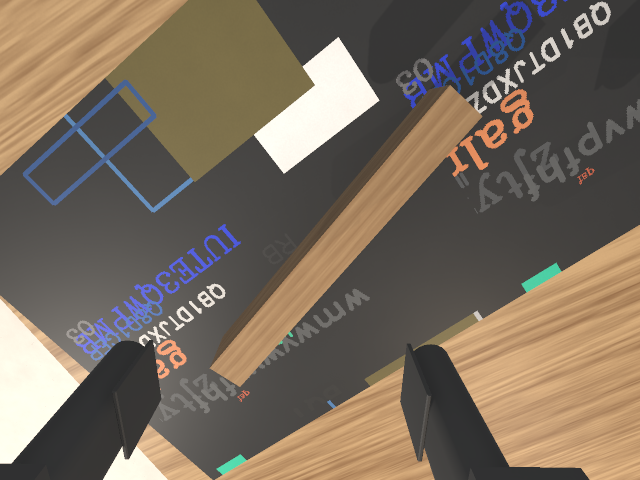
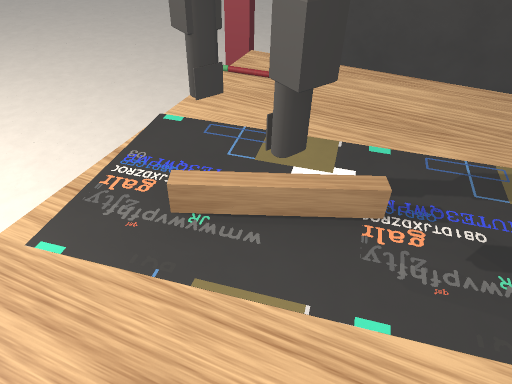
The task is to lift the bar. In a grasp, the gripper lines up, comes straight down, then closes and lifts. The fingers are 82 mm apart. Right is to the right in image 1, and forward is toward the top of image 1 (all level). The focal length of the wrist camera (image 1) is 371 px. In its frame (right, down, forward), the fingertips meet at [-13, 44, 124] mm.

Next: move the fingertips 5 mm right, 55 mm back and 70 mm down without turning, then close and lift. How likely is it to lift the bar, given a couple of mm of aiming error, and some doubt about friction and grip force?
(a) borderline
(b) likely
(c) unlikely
c

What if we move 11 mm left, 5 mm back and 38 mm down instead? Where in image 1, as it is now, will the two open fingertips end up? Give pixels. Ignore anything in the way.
[169, 321] and [358, 324]

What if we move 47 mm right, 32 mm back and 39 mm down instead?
[303, 372] and [479, 374]
